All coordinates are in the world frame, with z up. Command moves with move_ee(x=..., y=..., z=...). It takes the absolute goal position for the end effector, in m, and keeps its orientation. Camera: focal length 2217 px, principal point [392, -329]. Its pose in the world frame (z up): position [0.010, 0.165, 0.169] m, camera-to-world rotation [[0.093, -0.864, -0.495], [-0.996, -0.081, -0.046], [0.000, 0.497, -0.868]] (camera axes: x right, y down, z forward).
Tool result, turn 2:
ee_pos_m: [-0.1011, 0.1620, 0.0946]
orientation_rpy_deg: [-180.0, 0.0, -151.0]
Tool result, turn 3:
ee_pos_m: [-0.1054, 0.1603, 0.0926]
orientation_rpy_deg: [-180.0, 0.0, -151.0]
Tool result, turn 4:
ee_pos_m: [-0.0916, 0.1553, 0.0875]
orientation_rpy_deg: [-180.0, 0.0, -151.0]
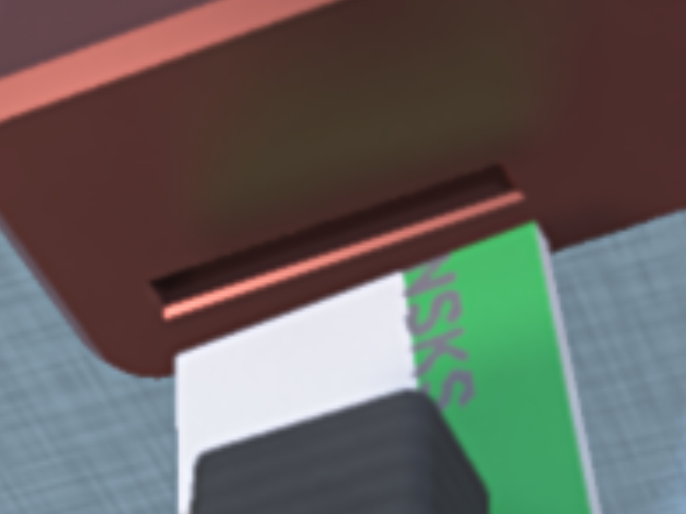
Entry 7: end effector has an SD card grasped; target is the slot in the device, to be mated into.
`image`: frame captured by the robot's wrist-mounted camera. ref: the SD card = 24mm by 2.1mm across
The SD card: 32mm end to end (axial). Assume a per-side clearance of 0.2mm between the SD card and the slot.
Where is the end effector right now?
[-0.0916, 0.1553, 0.0875]

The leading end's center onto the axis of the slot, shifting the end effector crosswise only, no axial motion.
move_ee(x=-0.0916, y=0.1573, z=0.0875)

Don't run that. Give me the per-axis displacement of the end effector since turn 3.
[0.0138, -0.0050, -0.0051]
